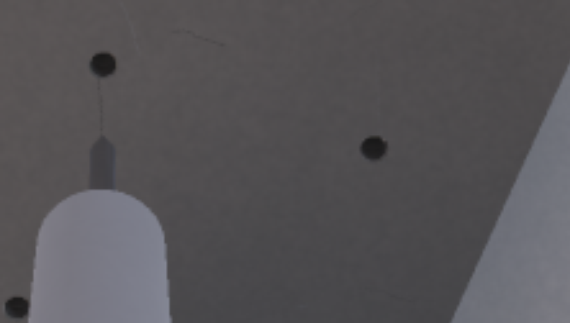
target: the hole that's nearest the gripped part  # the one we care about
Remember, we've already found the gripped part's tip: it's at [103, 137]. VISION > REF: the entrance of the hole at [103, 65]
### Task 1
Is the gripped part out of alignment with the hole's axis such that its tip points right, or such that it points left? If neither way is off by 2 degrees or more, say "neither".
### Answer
neither
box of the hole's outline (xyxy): [90, 53, 115, 77]
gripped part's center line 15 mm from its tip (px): [101, 227]
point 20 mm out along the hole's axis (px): [101, 161]
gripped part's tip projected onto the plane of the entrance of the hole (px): [103, 66]
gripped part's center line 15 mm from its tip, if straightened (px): [102, 227]
